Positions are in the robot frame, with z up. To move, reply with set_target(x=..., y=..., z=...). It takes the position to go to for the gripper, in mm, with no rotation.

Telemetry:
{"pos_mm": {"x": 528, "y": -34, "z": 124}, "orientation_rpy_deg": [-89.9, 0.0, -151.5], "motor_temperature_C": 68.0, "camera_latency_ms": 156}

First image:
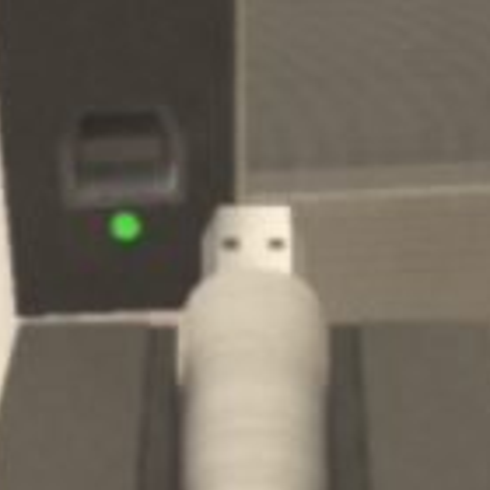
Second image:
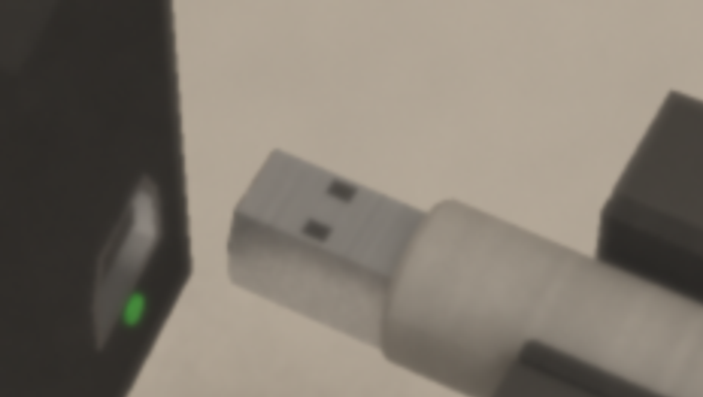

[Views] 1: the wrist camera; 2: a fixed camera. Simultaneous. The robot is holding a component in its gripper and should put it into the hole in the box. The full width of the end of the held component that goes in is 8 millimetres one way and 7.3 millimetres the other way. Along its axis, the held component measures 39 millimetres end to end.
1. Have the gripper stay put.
set_target(x=528, y=-34, z=124)
